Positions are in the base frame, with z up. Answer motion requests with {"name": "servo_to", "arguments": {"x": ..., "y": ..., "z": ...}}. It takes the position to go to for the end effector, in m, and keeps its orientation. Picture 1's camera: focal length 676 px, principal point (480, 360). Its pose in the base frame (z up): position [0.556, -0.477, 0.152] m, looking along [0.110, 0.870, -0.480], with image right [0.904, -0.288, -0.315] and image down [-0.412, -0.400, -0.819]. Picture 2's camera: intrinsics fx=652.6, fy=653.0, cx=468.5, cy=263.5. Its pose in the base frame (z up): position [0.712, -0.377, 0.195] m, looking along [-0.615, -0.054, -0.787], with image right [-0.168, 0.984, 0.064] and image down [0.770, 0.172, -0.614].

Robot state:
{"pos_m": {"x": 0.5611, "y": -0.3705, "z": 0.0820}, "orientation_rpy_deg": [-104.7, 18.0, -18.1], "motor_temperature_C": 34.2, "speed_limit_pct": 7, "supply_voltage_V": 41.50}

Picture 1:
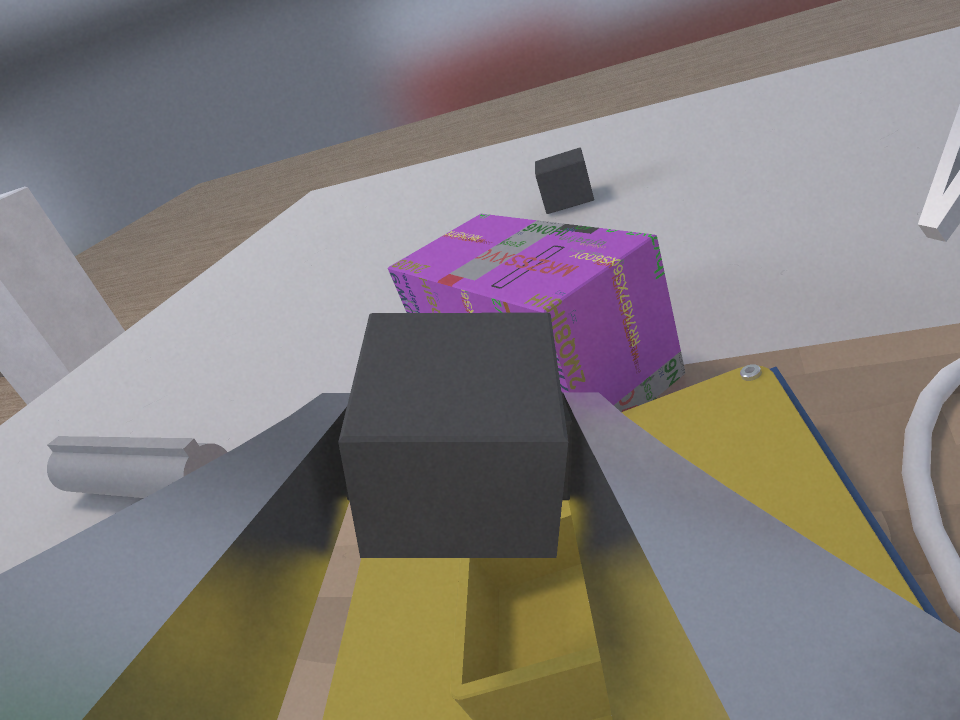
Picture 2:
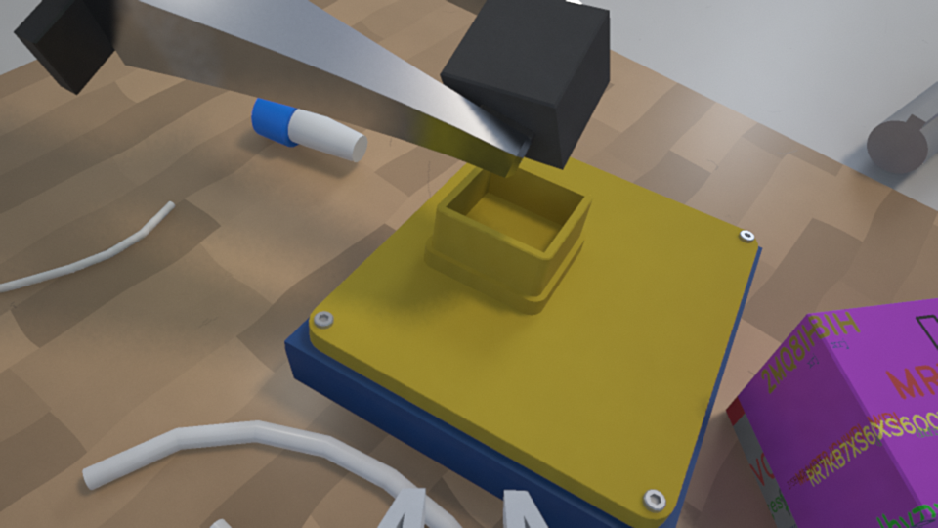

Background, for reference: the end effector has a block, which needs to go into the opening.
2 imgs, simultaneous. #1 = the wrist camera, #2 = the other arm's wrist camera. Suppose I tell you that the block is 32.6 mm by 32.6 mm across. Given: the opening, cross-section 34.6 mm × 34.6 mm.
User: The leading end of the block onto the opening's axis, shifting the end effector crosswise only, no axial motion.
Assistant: {"name": "servo_to", "arguments": {"x": 0.5624, "y": -0.3692, "z": 0.0821}}

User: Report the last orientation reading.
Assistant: [-104.7, 18.0, -18.1]
